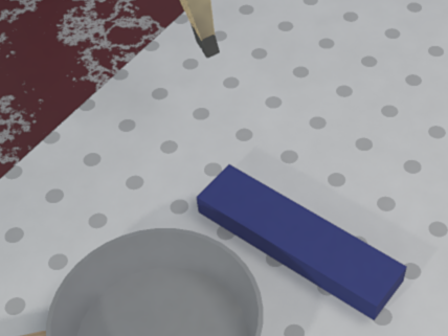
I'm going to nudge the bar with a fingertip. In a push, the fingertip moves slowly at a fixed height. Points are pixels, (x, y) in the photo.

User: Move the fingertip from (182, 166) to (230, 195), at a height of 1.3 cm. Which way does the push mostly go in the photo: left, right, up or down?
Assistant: right

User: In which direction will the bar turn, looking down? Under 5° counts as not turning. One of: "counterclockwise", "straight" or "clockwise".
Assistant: straight
